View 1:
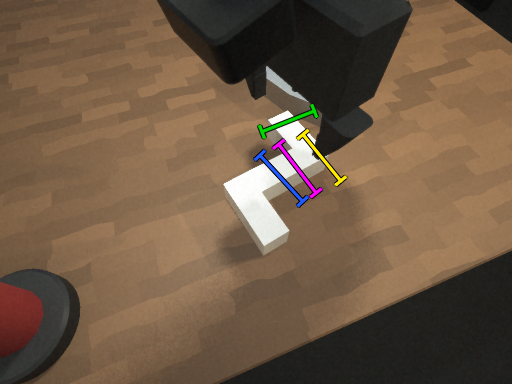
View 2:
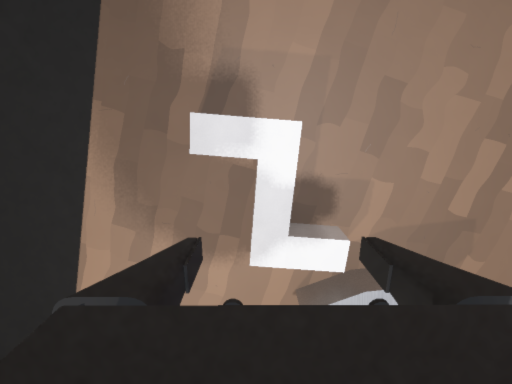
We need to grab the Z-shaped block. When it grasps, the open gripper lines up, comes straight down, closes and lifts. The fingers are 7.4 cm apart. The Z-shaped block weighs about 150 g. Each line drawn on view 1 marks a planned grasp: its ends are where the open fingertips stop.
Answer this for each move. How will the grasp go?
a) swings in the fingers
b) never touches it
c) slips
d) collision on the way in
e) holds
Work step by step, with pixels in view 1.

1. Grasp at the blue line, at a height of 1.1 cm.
Open fingertips: (259, 155) and (302, 201)
Way in: clear.
The fingers overlap it by 1.8 cm from their tips.
Width at the pads: 2.8 cm
Once gripped, the pads press on it about 5° from head-on.
Weight: about 150 g
Center of mass: (276, 176), 0.4 cm horizontally from the middle of where it's gripped
The pads can hold that.
Answer: e
